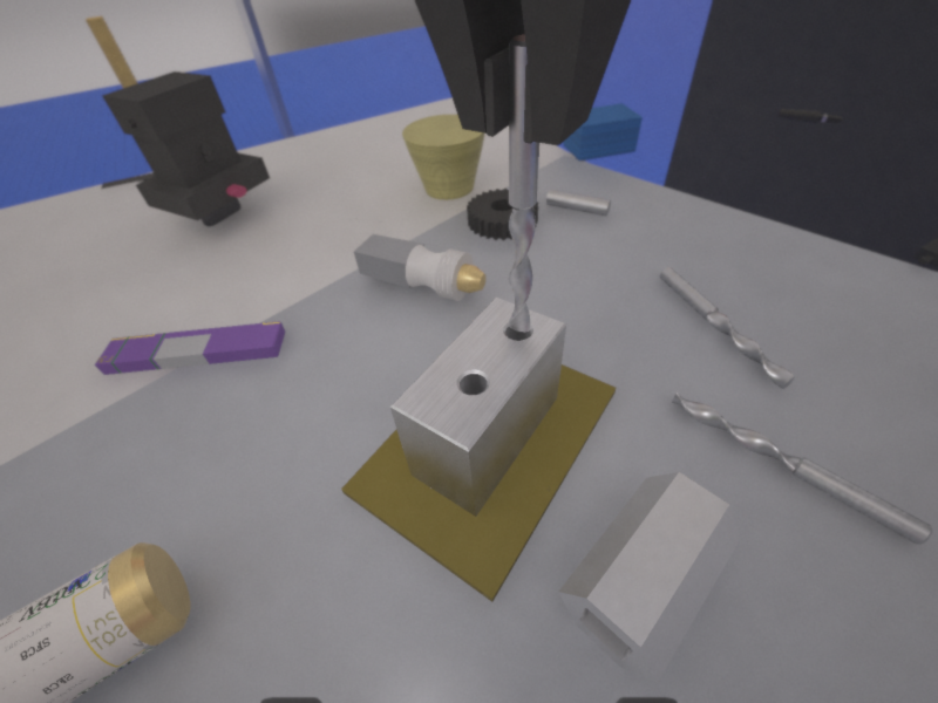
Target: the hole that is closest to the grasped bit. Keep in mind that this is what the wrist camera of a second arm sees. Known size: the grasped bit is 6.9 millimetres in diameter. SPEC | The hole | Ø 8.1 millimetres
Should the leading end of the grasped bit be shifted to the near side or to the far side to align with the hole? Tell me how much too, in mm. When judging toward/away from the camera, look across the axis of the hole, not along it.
0.4 mm to the far side
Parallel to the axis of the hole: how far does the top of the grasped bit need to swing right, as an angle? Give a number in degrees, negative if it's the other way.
0
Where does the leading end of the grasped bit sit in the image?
(519, 327)
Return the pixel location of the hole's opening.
(518, 330)
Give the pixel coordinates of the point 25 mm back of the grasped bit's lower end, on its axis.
(521, 262)
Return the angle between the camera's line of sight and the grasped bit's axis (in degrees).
47
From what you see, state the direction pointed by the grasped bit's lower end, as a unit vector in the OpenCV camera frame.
[0.06, 0.69, 0.72]
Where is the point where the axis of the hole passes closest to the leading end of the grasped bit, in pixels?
(518, 326)
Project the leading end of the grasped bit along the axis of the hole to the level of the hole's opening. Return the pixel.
(519, 331)
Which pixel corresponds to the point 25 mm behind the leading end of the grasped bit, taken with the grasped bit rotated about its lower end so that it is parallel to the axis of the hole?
(521, 261)
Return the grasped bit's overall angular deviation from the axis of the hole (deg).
0
